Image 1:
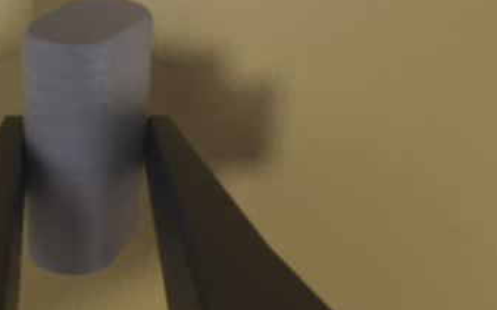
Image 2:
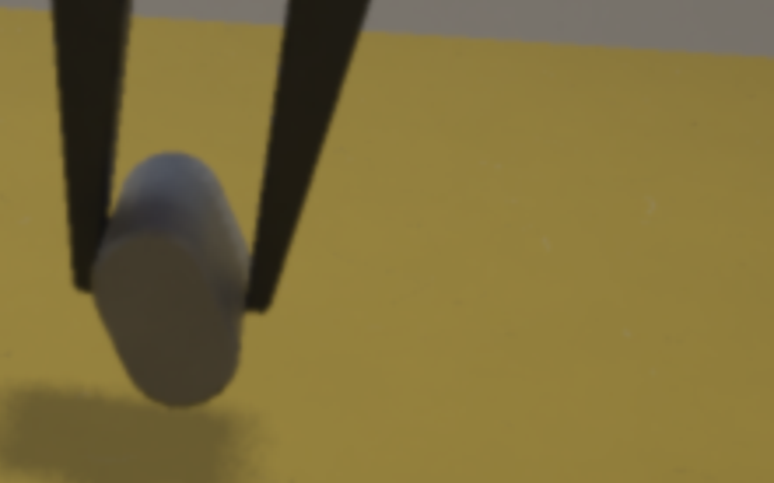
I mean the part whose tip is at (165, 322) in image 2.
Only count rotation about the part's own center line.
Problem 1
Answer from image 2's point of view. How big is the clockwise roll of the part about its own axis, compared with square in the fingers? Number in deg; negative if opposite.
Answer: -31
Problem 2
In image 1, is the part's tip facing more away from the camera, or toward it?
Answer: Away
